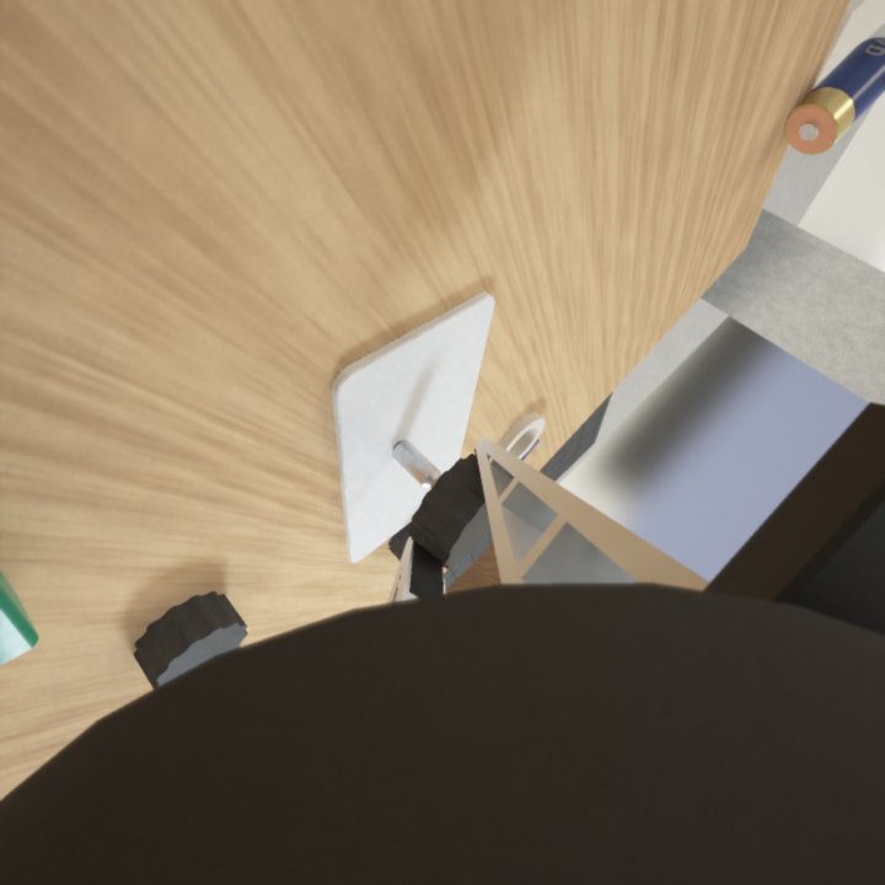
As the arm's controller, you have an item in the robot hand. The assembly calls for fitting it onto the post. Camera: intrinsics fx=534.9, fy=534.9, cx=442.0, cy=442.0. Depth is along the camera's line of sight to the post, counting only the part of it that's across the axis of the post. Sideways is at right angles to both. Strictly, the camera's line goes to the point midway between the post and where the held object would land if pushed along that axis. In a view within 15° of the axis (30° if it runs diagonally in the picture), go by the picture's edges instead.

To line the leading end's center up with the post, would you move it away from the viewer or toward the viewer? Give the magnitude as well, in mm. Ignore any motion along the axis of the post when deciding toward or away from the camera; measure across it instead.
25.4 mm away
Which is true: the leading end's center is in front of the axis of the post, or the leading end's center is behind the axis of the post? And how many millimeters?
25.4 mm in front
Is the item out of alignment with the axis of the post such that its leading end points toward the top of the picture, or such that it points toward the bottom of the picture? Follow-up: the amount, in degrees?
6.0 degrees down
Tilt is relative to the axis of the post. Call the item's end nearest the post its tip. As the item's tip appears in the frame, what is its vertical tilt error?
Tip tilted down
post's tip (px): [435, 482]
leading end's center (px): [443, 497]
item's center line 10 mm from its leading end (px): [470, 517]
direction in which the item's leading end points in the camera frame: [-0.75, -0.56, 0.34]
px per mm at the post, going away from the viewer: 1.0
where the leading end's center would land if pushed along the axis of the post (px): [412, 465]
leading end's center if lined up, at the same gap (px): [463, 510]
